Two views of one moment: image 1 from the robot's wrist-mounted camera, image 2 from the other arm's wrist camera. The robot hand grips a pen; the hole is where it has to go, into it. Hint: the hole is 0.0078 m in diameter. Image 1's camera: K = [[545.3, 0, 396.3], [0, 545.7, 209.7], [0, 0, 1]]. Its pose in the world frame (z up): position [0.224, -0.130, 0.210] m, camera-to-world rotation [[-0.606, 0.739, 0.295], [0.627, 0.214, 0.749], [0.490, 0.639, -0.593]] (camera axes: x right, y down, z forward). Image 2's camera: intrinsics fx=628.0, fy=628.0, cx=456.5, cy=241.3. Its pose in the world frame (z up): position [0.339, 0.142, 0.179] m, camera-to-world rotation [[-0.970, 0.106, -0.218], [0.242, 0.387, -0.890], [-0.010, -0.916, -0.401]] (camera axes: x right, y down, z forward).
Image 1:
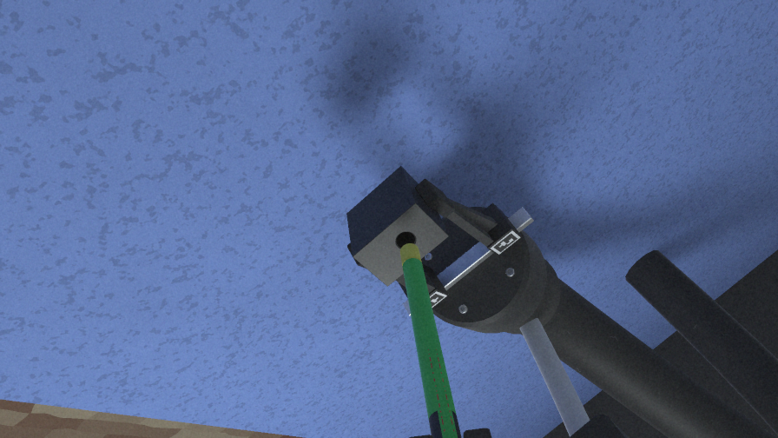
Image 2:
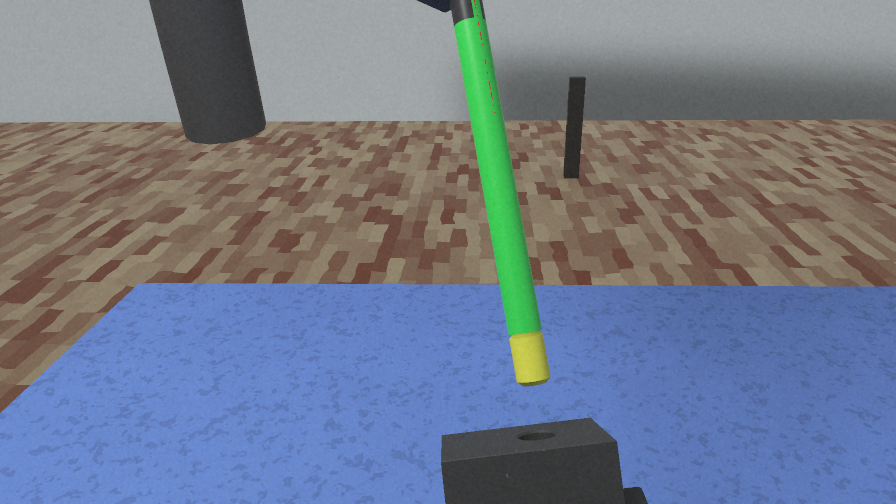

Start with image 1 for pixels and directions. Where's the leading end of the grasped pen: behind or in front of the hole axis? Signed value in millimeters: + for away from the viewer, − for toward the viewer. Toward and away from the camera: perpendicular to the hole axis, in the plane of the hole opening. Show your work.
Image 1: leading end at [409, 250], hole at [405, 240]
Image 2: leading end at [534, 383], hole at [536, 434]
Let g be the gap along the axis, d the offset away from image 1's camera, and s the offset to the right in image 1
s ≈ 0.2 mm
In image 1 it looks 3.9 mm out along the axis: 0.52 g + 0.85 d = 3.9
In image 2 it looks 10.6 mm out along the axis: 0.97 g - 0.22 d - 0.08 s = 10.6
Solving: g = 10.5 mm, d = -1.9 mm
Final answer: -1.9
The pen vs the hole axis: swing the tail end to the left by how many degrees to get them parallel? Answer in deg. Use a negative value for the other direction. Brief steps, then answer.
Leading end at [409, 250]
50 mm back along its center line: [426, 336]
If it were straight, that would be at [435, 333]
The difference has a component of 9.6 px to the left
At about 3.21 px/mm, that's 9.6 / 3.21 = 3.0 mm
Its tail end leans asin(3.0 / 50) = 3° that way, so its leading end points to the right
Final answer: -3
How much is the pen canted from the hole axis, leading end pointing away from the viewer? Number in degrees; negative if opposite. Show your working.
If it were straight, the pen would be seen about 33° from end-on
It's seen about 33° from end-on
Its tail end leans 33 - 33 = 0°
Final answer: 0
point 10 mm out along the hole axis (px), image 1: [409, 253]
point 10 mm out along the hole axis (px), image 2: [531, 387]
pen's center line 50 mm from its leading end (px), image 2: [494, 159]
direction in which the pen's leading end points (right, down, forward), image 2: [0.17, 0.98, -0.09]
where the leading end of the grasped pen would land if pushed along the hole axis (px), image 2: [540, 432]
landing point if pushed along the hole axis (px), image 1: [405, 236]
